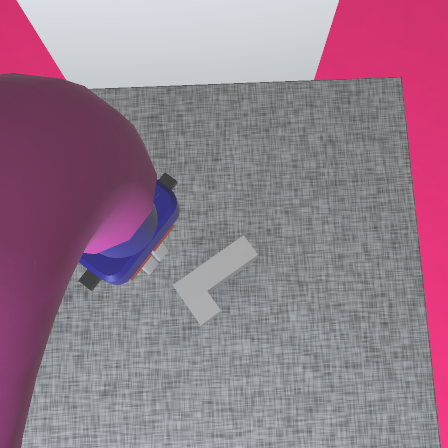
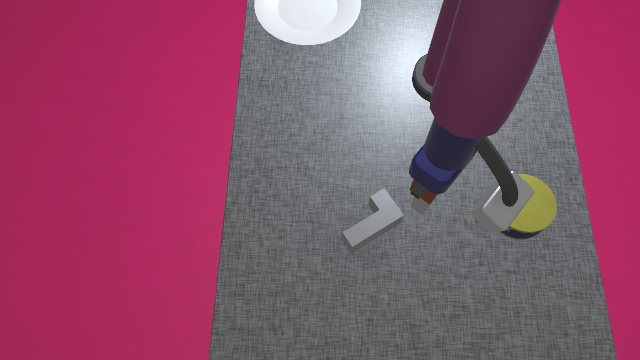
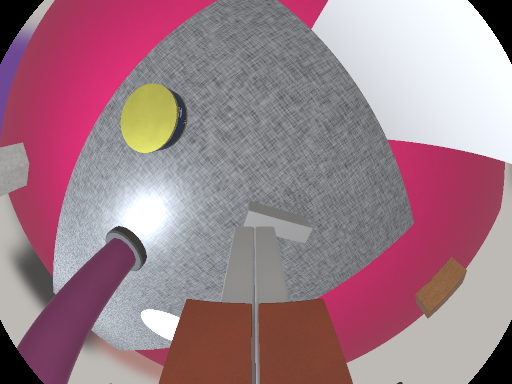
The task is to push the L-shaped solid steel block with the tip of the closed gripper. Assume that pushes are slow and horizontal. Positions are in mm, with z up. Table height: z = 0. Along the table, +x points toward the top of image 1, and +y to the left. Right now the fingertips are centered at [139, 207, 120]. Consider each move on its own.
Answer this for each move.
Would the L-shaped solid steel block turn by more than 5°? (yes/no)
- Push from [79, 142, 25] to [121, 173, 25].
yes
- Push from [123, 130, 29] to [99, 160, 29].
yes
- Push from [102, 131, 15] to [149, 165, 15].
yes
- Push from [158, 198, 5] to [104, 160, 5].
yes
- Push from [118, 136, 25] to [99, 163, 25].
yes
